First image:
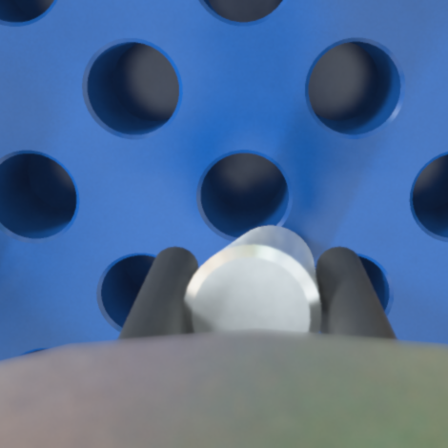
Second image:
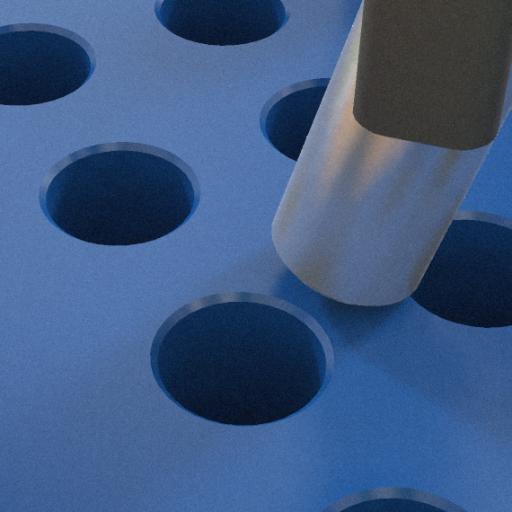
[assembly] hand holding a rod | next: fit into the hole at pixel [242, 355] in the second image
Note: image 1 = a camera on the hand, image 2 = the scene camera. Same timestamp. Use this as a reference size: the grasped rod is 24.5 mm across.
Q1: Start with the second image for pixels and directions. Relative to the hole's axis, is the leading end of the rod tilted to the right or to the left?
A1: left
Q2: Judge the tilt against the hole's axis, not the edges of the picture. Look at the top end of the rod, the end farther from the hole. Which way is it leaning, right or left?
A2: Right
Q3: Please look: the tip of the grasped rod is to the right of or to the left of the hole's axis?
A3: right
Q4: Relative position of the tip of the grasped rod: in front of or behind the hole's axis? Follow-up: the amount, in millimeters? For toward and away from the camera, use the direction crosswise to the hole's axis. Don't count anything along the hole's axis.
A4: 20.0 mm behind
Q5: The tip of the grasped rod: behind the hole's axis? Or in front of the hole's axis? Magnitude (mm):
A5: 20.0 mm behind
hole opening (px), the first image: (347, 296)
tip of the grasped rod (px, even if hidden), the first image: (271, 268)
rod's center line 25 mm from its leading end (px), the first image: (265, 281)
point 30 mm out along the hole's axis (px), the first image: (365, 346)
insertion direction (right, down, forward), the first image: [0.00, -0.24, 0.97]
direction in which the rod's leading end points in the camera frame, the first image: [0.07, 0.00, 1.00]
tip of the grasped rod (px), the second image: (343, 257)
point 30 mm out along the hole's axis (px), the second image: (248, 199)
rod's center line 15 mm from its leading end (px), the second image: (376, 185)
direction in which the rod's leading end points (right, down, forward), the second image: [-0.26, 0.71, 0.66]
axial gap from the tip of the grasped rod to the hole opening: 2.8 mm
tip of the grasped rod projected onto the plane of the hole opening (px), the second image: (341, 270)
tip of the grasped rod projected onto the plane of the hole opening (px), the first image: (270, 264)
